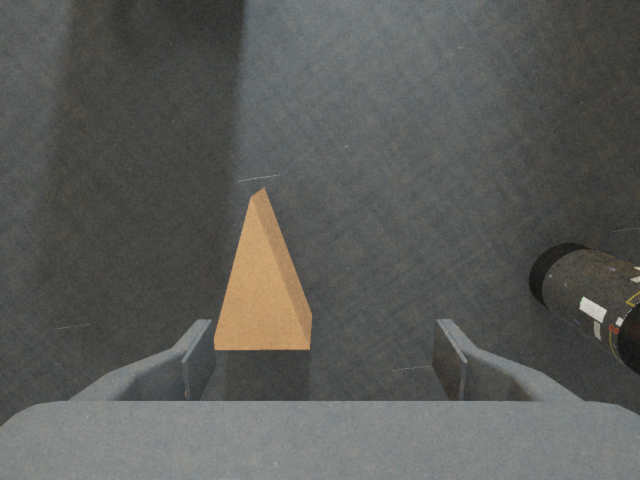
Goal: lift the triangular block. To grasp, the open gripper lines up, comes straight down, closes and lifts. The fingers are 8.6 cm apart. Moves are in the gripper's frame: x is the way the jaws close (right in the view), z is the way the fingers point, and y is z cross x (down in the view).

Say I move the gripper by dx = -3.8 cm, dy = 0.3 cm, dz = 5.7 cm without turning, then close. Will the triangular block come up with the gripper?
Yes.

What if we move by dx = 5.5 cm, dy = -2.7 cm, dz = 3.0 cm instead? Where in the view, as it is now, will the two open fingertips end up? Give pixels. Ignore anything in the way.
(349, 255) and (539, 254)

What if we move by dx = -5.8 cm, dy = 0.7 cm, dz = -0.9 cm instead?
(54, 371) and (283, 371)

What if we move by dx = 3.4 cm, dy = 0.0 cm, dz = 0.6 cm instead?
(301, 334) and (512, 334)

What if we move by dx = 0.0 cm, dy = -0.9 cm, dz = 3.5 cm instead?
(234, 287) and (413, 286)

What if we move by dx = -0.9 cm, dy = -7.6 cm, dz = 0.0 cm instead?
(169, 143) and (424, 141)

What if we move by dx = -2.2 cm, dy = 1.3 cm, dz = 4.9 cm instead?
(202, 314) and (363, 314)

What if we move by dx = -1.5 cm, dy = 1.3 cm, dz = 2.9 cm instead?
(203, 333) and (382, 333)

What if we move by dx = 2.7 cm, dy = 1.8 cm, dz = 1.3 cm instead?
(287, 363) and (484, 363)
